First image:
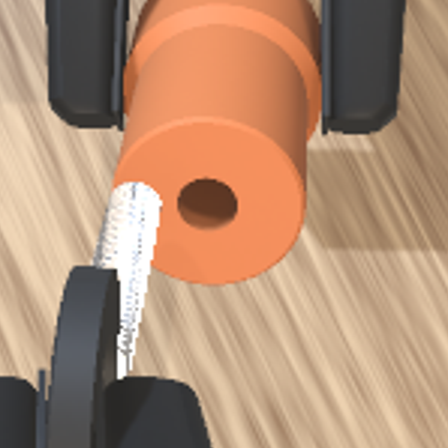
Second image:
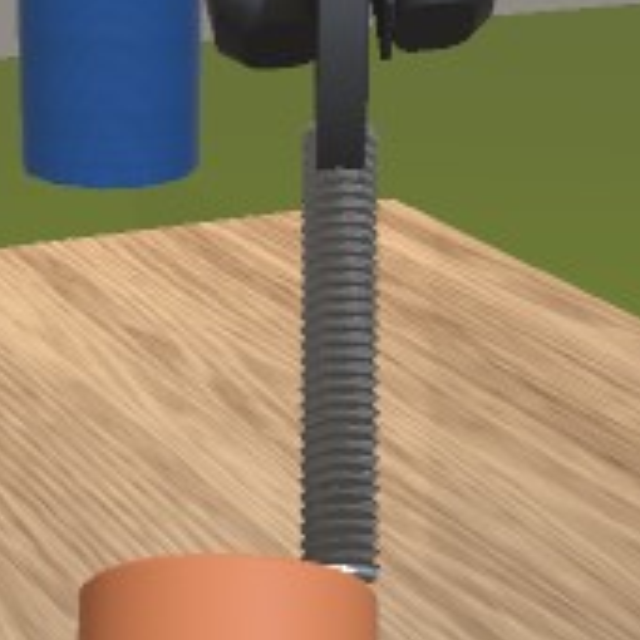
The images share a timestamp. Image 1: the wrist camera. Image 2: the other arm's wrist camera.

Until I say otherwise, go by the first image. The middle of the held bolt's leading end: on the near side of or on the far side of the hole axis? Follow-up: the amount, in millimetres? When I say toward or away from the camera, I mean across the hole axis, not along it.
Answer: far side, 0.8 mm
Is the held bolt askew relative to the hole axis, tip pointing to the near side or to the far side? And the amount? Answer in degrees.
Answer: far side, 5°
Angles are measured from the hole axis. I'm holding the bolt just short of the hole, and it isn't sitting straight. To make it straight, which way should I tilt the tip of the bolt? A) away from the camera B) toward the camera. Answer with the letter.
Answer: B
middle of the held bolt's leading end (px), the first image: (134, 204)
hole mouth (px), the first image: (207, 204)
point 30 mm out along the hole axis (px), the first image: (182, 403)
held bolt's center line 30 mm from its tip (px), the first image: (95, 372)
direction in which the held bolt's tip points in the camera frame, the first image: [0.15, -0.30, 0.94]
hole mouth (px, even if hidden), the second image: (228, 592)
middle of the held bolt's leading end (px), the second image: (339, 579)
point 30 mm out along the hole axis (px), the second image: (239, 146)
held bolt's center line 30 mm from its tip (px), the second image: (339, 116)
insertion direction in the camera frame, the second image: [-0.02, 0.94, -0.34]
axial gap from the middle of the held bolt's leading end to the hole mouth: 0.9 mm
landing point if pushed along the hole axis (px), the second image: (339, 594)
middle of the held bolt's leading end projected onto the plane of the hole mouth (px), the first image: (135, 200)
